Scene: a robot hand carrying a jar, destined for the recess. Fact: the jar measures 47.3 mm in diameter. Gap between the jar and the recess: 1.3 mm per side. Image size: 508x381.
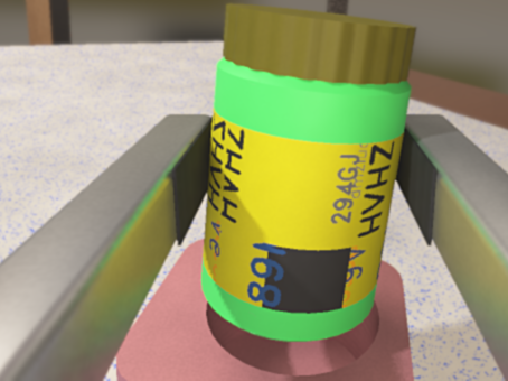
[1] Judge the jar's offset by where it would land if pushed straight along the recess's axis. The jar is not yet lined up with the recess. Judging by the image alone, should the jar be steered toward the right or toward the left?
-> Toward the right
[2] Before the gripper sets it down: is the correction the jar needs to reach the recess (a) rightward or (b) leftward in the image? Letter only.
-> a
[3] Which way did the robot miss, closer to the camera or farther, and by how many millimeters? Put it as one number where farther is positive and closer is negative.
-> -4.2 mm
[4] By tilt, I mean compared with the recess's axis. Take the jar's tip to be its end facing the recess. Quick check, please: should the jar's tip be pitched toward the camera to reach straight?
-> No
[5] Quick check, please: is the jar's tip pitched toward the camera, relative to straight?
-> Yes
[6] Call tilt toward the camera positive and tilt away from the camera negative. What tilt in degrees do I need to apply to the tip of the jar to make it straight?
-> -2.2°
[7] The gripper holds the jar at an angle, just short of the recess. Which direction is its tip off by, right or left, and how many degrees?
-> Left, 2.4 degrees
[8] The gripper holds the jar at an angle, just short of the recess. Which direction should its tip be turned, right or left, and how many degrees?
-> Right, 2.4 degrees
